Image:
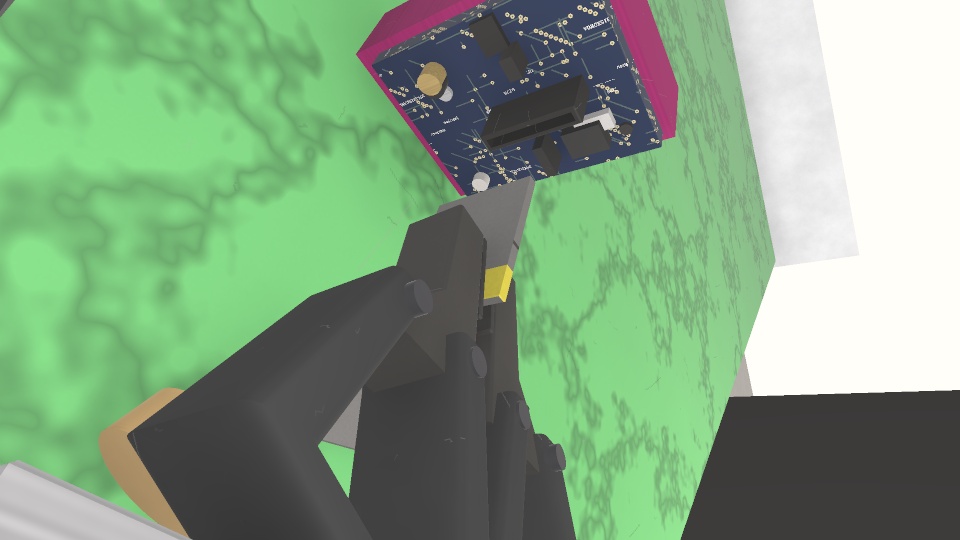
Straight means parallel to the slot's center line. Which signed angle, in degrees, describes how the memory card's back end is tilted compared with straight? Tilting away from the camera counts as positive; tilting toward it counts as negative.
-2°
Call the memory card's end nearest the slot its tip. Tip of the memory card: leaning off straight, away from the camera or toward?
Away
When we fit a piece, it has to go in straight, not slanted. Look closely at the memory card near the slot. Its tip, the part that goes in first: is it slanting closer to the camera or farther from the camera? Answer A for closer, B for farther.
B
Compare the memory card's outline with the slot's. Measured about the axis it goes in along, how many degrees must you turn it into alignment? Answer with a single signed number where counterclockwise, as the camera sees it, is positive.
-2 degrees
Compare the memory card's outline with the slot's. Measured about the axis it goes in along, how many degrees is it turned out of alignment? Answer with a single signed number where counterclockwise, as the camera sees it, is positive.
+2 degrees
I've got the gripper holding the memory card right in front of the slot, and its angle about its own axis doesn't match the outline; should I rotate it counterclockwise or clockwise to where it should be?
Rotate it 2° clockwise.
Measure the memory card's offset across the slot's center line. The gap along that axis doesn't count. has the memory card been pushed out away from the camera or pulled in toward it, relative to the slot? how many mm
pulled in toward the camera, 3.1 mm
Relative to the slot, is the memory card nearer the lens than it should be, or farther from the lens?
Nearer
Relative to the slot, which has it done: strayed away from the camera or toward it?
toward
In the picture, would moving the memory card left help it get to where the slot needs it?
No
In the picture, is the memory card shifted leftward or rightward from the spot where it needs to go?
It's shifted leftward.
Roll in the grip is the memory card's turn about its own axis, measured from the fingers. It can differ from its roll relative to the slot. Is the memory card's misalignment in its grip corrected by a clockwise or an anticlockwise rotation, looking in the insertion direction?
Clockwise
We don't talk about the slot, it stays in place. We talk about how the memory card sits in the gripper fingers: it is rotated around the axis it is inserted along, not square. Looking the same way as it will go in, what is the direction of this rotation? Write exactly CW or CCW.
CCW
